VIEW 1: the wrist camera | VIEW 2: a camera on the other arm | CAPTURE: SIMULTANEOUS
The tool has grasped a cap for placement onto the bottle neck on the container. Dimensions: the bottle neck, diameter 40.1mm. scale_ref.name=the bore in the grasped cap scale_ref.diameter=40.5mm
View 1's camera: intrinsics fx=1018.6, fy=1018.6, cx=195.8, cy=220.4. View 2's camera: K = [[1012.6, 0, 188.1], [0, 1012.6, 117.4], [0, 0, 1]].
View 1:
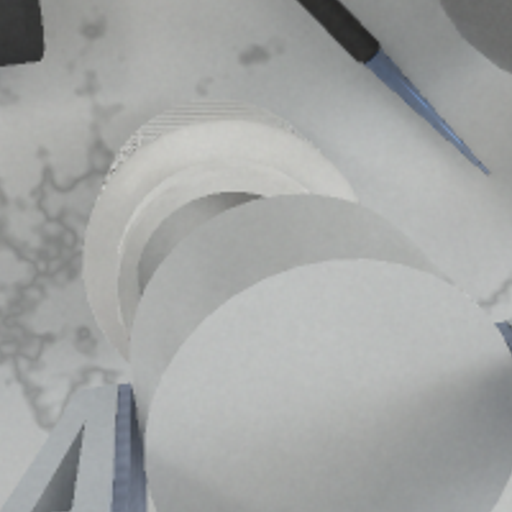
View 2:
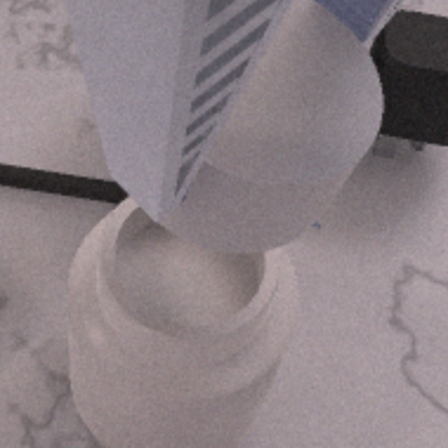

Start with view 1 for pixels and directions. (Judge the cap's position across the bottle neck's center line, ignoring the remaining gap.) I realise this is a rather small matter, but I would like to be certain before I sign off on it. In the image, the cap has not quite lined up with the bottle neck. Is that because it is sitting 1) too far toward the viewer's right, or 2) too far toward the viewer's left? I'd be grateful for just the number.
1
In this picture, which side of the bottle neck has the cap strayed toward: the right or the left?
It has strayed toward the right.
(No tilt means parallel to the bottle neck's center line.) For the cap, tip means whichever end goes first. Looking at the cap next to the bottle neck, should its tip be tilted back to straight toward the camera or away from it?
Its tip should be tilted back away from the camera.
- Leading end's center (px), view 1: [289, 347]
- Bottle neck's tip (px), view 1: [232, 288]
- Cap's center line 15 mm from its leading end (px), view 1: [316, 399]
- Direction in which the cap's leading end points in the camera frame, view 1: [-0.13, -0.30, 0.94]
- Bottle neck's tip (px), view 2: [190, 255]
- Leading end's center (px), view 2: [226, 151]
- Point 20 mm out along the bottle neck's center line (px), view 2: [198, 208]
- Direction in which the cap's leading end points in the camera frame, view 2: [-0.23, 0.54, 0.81]
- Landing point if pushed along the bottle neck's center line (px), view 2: [208, 238]
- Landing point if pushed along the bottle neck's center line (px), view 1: [266, 282]
